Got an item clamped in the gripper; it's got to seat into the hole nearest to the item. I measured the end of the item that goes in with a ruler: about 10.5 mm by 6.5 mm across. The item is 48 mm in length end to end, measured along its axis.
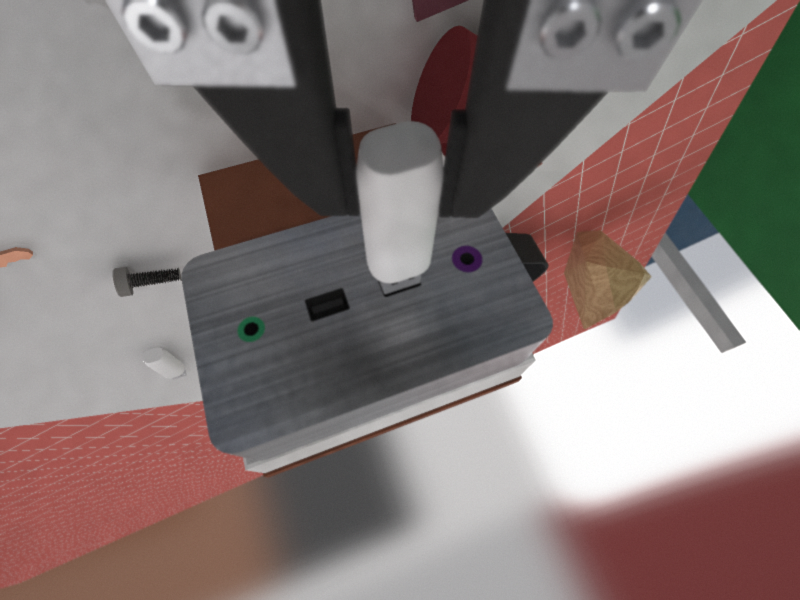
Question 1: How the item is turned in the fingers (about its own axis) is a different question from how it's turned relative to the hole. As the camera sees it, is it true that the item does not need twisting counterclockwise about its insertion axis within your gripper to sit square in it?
Yes
